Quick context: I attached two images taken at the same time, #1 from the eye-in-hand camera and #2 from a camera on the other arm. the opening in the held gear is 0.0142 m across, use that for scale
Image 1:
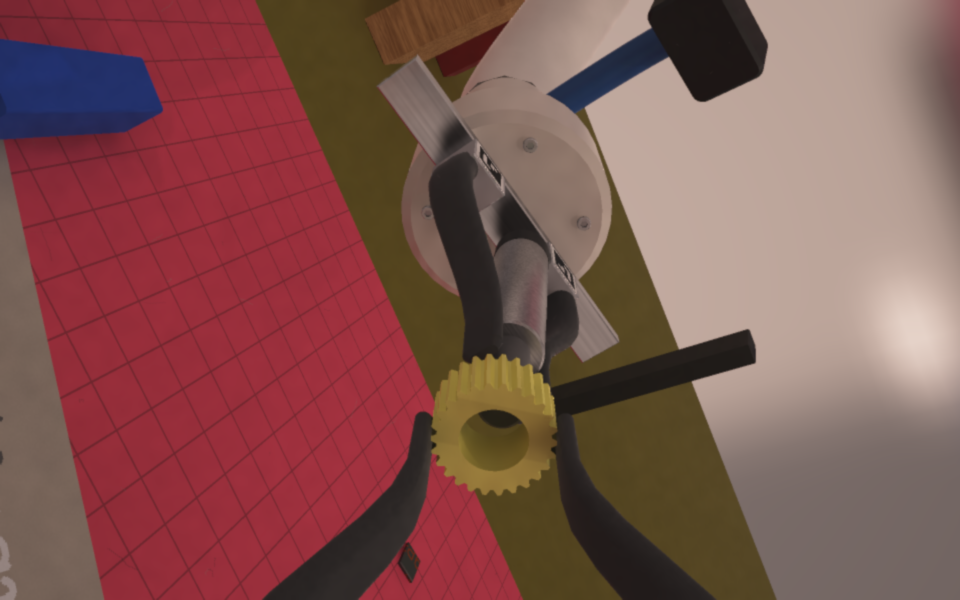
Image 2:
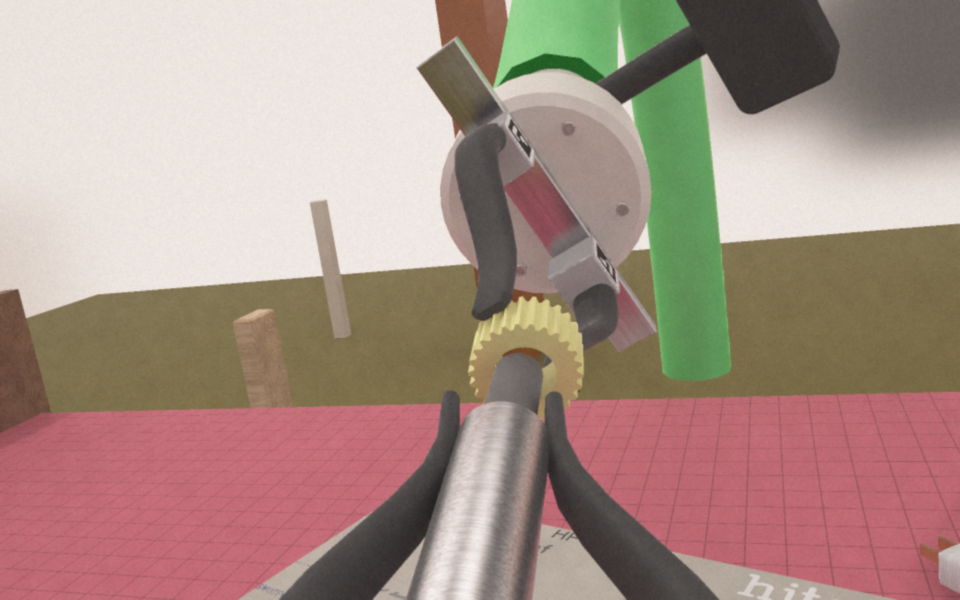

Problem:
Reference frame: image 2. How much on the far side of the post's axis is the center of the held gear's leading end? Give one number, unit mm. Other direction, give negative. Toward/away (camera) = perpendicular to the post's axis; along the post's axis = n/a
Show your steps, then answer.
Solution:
Image 2: leading end at [525, 374], post at [519, 373]
Image 1: leading end at [494, 408], post at [501, 408]
Let g be the gap along the axis, d the offset away from image 2's camera, and s the offset to the right in image 2
s ≈ 1.4 mm
In image 2 it looks 0.0 mm out along the axis: 0.47 g - 0.88 d + 0.01 s = 0.0
In image 1 it looks 0.1 mm out along the axis: 0.48 g + 0.68 d - 0.56 s = 0.1
Solving: g = 1.0 mm, d = 0.6 mm
Answer: 0.6
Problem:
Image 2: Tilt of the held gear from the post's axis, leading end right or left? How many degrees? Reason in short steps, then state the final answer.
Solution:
Leading end at [525, 374]
10 mm back along its center line: [527, 352]
If it were straight, that would be at [529, 355]
The difference has a component of 1.9 px left
At about 4.28 px/mm, that's 1.9 / 4.28 = 0.4 mm
Its rear end leans asin(0.4 / 10) = 2° that way, so its leading end points right
Answer: 2° right
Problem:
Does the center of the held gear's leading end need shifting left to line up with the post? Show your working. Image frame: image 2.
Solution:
Leading end at [525, 374], post at [519, 373]
Gap along the axis ≈ 1.0 mm
Pushed straight on, it lands at [524, 377]
Its miss has a component of 6.4 px right
Scale that way ≈ 4.51 px/mm
Offset = 6.4 / 4.51 = 1.4 mm
Answer: Yes
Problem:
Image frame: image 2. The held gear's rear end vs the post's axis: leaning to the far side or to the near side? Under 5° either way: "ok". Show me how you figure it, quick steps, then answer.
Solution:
Leading end at [525, 374]
10 mm back along its center line: [527, 352]
If it were straight, that would be at [529, 355]
The difference has a component of 1.9 px to the near side
At about 3.82 px/mm, that's 1.9 / 3.82 = 0.5 mm
Its rear end leans asin(0.5 / 10) = 3° that way, so its leading end points to the far side
Answer: ok
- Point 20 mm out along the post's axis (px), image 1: [494, 458]
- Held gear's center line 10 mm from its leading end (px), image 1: [494, 431]
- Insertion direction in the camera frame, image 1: [0.09, -0.36, 0.93]
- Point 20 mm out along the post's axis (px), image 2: [527, 335]
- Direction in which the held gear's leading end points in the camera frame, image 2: [-0.11, 0.44, -0.89]
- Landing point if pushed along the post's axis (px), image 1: [494, 405]
